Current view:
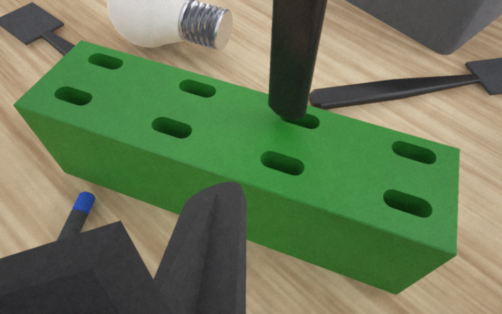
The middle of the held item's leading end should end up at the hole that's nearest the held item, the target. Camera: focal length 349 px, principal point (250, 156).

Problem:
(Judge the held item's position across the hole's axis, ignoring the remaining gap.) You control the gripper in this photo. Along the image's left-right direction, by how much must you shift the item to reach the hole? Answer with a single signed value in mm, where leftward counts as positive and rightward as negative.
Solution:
-5.7 mm
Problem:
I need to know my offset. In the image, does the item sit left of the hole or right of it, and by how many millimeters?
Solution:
Left of it, 5.7 mm
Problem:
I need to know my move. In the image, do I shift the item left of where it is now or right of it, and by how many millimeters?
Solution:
Right of it, 5.7 mm
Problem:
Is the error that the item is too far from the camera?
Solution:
No
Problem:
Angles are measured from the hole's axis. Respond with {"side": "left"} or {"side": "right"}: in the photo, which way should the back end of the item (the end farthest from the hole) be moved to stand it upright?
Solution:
{"side": "right"}
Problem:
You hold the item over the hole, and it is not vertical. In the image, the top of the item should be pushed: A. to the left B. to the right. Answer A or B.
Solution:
B
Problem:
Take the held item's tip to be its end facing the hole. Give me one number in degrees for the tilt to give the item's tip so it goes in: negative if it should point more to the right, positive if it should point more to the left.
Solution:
+2°
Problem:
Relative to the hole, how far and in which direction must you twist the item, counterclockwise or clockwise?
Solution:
Twist it 10° counterclockwise.
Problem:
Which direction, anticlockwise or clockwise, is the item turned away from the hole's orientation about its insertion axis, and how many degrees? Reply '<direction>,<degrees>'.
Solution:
clockwise,10
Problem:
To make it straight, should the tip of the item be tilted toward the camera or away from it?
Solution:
The tip should be tilted 3° toward the camera.
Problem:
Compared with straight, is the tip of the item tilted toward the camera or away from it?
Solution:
The tip is tilted 3° away from the camera.
